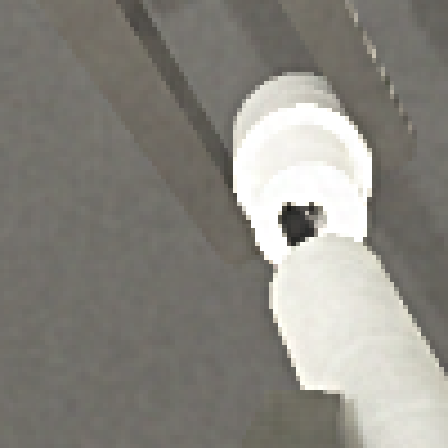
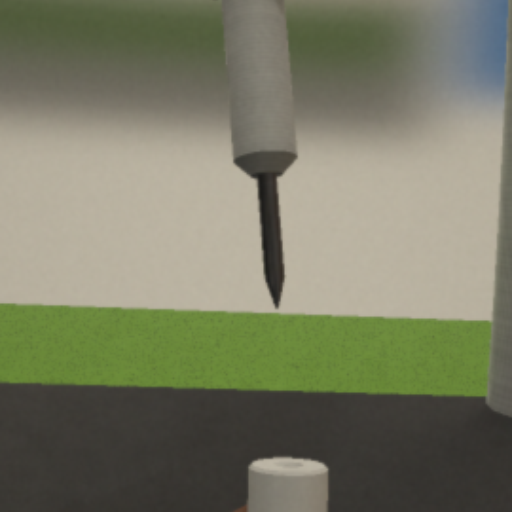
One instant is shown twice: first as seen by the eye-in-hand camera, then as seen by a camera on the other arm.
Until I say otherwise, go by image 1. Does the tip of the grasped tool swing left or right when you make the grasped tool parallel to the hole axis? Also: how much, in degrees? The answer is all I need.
7° right
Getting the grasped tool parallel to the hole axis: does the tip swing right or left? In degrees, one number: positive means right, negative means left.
7
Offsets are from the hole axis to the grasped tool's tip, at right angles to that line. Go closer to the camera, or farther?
Farther.
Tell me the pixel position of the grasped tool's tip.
(285, 203)
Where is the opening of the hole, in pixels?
(310, 221)
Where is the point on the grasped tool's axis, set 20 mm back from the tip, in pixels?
(335, 306)
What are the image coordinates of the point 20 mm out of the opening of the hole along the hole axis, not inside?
(324, 314)
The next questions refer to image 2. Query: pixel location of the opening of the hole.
(288, 464)
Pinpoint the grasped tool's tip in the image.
(277, 308)
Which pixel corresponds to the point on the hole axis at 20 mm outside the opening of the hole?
(292, 299)
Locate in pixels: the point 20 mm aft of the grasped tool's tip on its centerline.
(263, 138)
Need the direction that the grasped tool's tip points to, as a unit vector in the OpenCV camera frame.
[0.08, 0.98, -0.16]
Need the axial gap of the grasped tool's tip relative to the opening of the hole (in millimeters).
18.7
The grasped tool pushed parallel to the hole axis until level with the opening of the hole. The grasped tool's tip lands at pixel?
(273, 477)
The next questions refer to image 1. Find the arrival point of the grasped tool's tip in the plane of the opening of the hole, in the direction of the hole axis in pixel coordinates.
(277, 129)
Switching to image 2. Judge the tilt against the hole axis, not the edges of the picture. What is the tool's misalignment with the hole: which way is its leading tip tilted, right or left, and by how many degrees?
Right, 6 degrees
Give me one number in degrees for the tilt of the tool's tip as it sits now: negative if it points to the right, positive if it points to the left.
-6°
